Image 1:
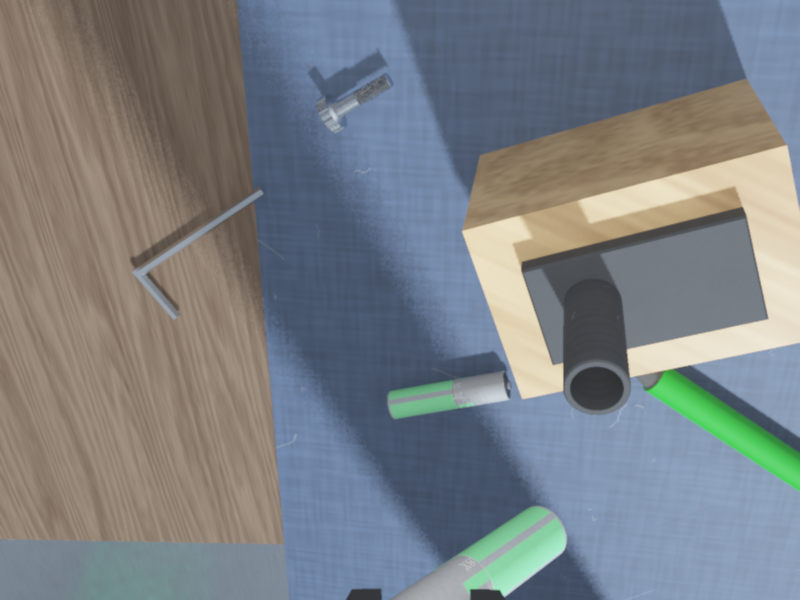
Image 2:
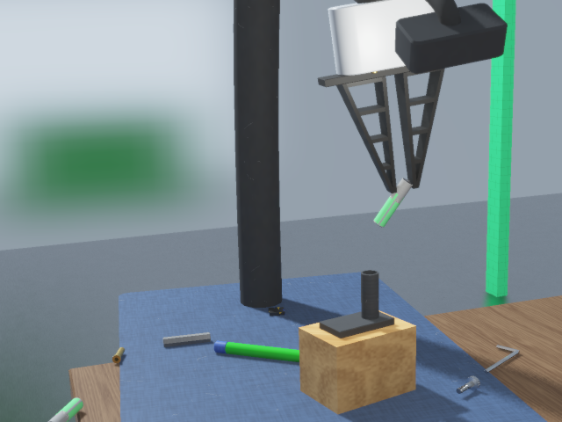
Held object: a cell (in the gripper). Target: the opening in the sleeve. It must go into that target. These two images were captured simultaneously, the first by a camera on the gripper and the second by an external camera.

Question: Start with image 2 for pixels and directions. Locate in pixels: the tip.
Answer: (378, 224)
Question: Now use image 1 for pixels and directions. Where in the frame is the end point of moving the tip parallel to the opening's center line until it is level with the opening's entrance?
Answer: (547, 412)
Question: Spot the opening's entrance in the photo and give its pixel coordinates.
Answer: (596, 388)
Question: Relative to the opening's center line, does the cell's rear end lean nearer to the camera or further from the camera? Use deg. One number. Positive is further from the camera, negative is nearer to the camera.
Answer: -17
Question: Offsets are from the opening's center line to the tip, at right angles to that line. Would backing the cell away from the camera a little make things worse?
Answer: Yes
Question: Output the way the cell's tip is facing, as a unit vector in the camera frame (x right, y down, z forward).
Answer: [0.64, -0.18, 0.75]
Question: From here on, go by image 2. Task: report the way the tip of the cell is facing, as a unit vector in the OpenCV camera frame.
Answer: [-0.52, 0.81, 0.28]
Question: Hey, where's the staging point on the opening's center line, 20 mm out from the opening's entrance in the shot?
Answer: (369, 249)
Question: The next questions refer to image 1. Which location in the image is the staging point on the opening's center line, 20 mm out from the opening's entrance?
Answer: (599, 443)
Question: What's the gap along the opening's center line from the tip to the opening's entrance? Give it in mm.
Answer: 39 mm
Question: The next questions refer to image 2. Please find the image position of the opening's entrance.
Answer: (369, 272)
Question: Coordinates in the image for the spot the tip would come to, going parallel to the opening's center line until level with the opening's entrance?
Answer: (378, 269)
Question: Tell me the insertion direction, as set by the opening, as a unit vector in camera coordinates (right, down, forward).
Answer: [0.03, 0.98, 0.21]
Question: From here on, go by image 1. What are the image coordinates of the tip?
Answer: (543, 531)
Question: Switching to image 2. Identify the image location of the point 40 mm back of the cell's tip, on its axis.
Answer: (405, 185)
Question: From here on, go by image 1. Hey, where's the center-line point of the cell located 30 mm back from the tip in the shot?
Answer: (452, 596)
